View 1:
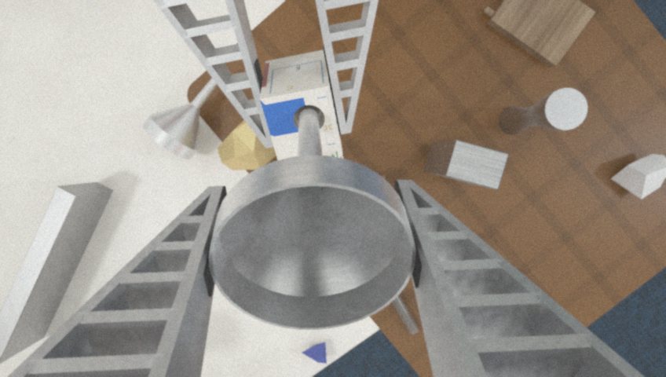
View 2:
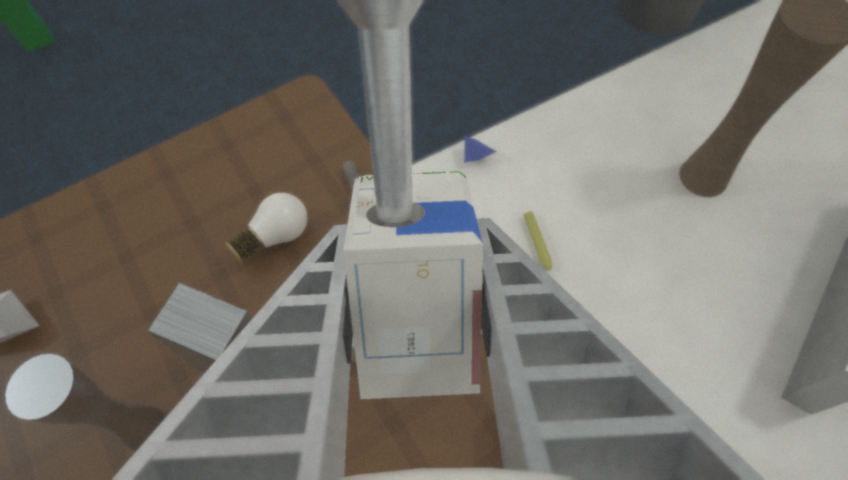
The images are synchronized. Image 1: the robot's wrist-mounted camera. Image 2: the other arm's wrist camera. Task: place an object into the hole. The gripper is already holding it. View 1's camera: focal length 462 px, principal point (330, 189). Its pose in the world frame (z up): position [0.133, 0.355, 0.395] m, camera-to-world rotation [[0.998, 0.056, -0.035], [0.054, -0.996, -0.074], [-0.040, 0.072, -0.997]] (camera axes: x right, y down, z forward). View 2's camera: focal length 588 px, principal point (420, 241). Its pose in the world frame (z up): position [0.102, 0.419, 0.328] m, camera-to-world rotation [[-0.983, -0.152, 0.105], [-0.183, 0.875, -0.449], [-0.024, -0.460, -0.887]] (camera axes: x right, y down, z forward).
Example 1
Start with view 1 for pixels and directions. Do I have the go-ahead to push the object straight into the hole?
Yes. It's lined up and straight, so push it straight in.
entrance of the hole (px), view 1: (309, 119)
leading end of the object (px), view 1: (308, 117)
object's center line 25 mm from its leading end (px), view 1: (310, 156)
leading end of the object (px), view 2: (395, 214)
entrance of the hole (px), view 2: (395, 213)
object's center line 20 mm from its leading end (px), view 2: (388, 107)
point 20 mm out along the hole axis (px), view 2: (388, 106)
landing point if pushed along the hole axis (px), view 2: (395, 215)
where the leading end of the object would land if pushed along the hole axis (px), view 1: (308, 116)
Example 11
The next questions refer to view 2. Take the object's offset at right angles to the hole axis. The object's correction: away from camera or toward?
Away from the camera.
